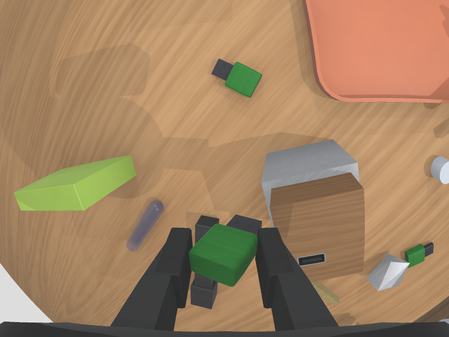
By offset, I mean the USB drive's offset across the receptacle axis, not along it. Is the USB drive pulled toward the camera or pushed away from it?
pulled
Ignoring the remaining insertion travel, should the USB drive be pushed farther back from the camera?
Yes.
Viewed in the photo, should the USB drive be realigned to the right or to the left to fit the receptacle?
Right
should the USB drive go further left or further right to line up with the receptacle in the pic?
further right
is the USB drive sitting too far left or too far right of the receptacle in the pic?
too far left
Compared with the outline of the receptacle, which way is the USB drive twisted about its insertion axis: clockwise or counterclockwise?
It's twisted clockwise.
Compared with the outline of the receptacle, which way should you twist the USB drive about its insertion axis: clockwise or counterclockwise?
Twist it counterclockwise.
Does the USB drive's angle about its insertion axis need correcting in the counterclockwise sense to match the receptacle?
Yes.
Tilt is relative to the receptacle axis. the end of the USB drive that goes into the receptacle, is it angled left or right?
right
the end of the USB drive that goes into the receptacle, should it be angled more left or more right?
left
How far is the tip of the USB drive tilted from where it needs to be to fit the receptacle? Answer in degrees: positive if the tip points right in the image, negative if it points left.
+16°
